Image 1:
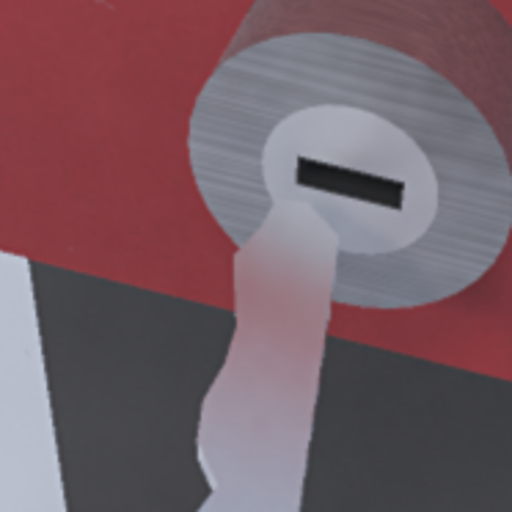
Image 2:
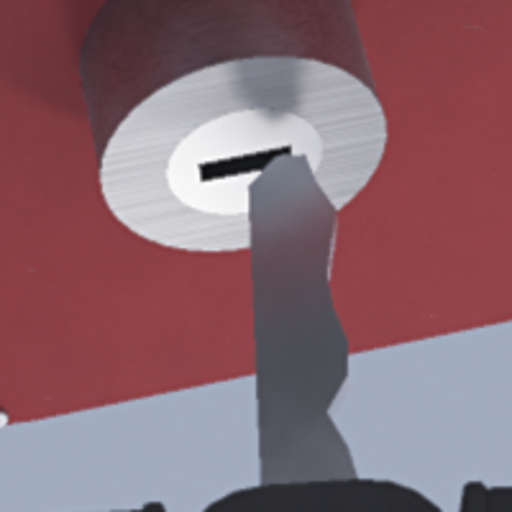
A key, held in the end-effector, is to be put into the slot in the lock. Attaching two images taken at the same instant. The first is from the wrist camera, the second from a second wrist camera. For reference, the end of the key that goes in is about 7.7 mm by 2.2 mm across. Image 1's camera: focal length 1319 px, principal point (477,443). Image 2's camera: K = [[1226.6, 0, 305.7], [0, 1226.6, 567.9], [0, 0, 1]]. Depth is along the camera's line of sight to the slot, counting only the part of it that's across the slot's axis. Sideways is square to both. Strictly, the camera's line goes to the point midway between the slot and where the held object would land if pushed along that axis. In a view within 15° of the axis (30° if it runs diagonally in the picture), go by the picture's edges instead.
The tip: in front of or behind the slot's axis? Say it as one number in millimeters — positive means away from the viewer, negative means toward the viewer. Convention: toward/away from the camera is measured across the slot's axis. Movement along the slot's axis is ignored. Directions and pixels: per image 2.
-2
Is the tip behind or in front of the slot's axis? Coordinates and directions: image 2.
In front
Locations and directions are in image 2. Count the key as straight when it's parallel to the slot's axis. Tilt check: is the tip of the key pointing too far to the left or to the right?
right
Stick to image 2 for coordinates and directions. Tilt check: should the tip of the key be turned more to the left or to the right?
left
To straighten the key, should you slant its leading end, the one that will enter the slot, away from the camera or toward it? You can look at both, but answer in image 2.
toward
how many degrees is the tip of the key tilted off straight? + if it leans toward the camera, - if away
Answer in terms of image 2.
-6.8°
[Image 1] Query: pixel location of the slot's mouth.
(349,183)
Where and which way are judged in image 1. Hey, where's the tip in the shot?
(291,210)
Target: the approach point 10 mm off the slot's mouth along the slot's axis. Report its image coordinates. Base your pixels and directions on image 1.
(313,268)
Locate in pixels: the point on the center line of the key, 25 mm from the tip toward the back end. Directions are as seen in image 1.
(241,489)
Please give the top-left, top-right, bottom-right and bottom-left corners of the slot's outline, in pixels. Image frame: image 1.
(297,155), (405,181), (401,210), (295,184)
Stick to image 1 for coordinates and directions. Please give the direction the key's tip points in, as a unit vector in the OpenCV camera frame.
[0.05, -0.83, 0.56]
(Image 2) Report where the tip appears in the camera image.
(292,164)
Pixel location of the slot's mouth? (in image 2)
(245,163)
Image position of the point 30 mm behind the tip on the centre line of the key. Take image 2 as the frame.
(311,471)
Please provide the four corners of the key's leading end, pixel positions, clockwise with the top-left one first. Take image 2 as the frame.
(278,155), (305,153), (306,172), (279,174)
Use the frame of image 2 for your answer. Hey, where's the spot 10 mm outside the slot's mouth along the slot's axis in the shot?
(269,260)
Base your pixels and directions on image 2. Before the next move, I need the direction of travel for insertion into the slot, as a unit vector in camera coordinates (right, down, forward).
[-0.22, -0.92, 0.32]
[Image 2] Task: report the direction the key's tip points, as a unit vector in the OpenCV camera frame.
[-0.05, -0.91, 0.42]
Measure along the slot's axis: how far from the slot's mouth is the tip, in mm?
2 mm
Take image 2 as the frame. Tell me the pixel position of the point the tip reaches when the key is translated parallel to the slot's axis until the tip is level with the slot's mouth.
(286,140)
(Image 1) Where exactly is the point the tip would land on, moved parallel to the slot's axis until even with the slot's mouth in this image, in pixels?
(300,191)
